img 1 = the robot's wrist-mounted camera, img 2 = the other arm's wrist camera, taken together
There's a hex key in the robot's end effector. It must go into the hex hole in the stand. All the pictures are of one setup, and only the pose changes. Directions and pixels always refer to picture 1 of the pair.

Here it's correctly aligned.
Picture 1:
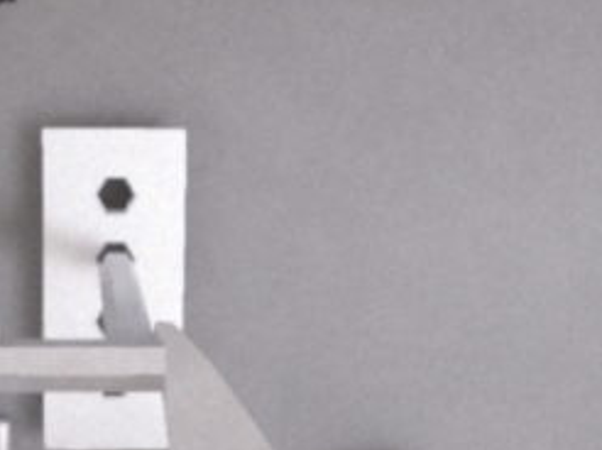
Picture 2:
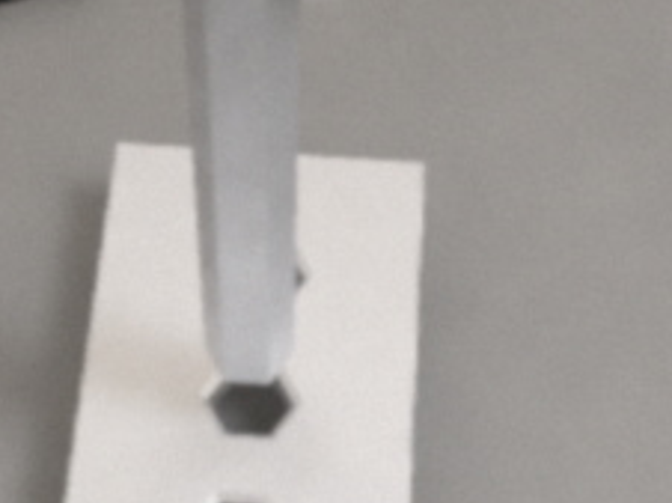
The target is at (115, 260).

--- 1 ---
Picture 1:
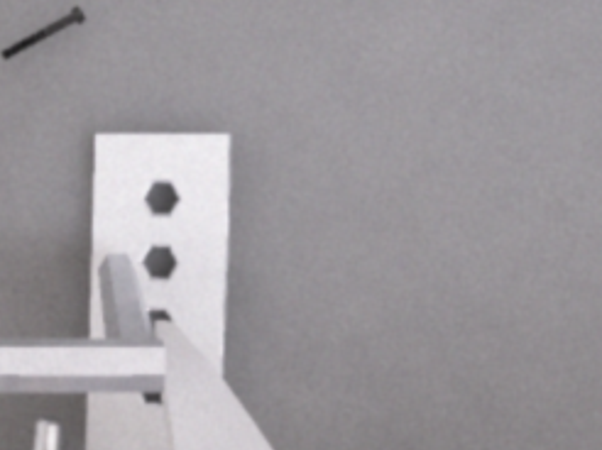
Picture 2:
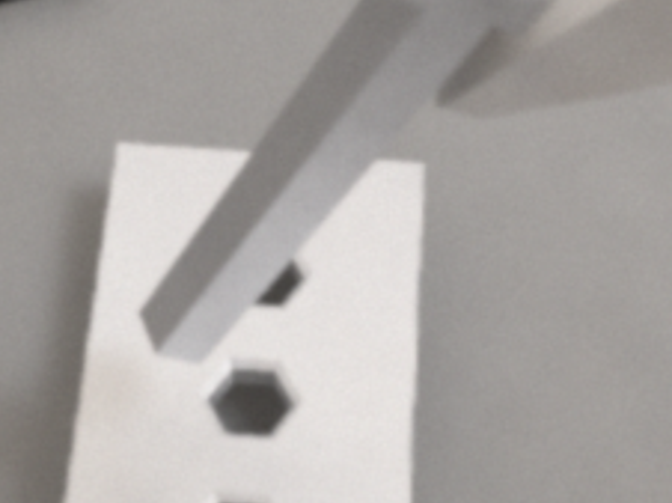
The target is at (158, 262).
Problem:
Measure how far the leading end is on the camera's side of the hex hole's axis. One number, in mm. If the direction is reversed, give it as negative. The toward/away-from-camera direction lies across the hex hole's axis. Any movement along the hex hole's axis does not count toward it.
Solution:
-7
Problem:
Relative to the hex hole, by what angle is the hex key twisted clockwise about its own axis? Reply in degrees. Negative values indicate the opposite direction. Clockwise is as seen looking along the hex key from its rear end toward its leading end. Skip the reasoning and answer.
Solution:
0
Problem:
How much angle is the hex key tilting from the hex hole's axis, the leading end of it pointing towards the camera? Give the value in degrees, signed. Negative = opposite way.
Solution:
-17
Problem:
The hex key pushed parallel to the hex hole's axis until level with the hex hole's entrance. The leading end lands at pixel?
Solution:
(133, 265)

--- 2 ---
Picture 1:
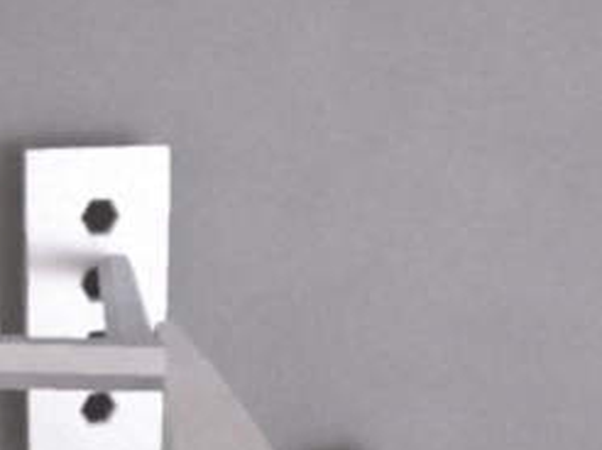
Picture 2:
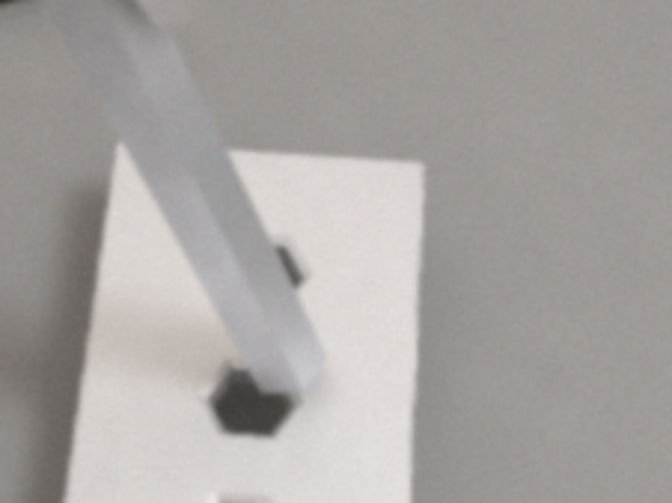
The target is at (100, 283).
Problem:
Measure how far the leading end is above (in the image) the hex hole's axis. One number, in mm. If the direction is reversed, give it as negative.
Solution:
4
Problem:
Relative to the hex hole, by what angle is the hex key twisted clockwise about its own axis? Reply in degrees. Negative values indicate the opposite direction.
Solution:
2
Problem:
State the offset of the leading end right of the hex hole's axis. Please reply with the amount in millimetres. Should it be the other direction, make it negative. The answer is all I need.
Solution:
4
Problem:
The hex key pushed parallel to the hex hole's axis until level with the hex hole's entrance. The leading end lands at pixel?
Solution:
(115, 267)

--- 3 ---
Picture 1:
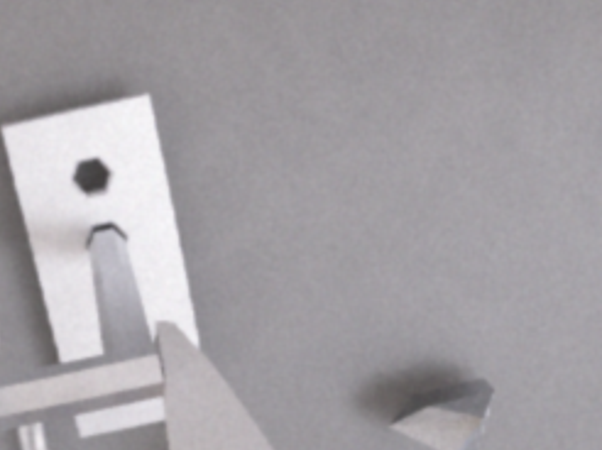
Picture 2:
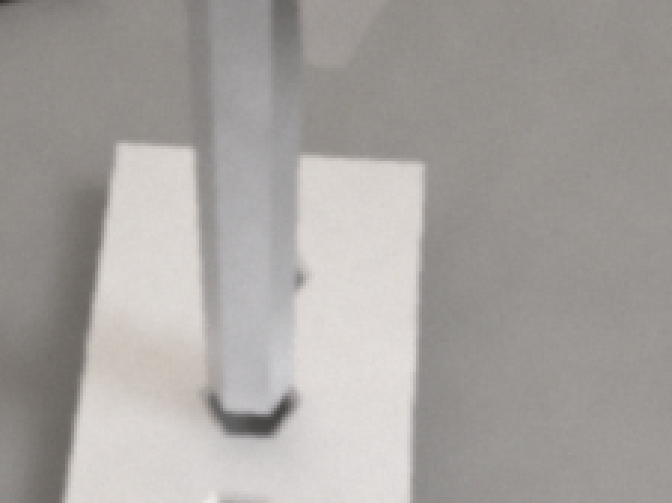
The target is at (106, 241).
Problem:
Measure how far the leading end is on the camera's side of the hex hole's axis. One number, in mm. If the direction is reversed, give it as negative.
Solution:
0
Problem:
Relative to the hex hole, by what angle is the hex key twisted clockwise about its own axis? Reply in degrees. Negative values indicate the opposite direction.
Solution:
0
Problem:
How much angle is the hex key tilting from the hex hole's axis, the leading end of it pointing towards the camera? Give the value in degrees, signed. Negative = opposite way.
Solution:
0
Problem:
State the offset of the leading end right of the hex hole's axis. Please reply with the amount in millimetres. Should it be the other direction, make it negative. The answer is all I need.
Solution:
0
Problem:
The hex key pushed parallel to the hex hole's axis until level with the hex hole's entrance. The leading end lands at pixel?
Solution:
(106, 241)

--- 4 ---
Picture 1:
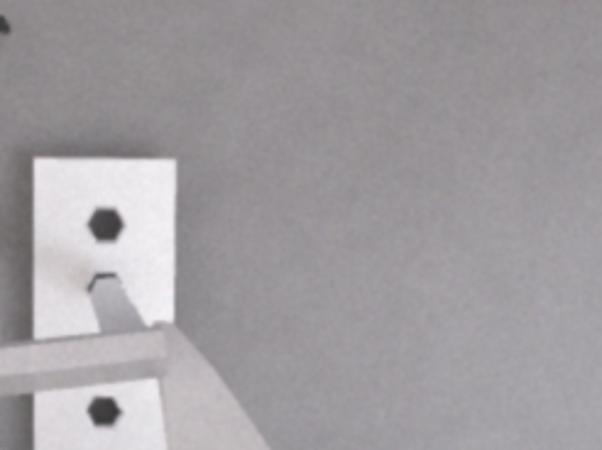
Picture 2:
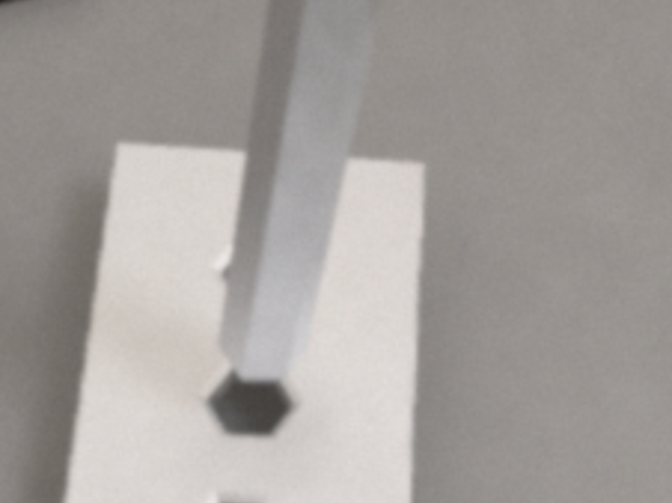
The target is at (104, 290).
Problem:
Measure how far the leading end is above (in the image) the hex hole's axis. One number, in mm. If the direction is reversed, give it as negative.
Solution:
1
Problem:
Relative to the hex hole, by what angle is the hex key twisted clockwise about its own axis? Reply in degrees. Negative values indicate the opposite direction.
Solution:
-7
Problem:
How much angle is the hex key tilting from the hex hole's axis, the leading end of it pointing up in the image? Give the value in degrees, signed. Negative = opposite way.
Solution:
-4
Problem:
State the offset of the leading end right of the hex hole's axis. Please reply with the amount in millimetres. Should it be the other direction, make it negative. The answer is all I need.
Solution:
1
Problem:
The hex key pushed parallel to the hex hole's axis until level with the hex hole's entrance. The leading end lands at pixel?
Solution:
(109, 287)
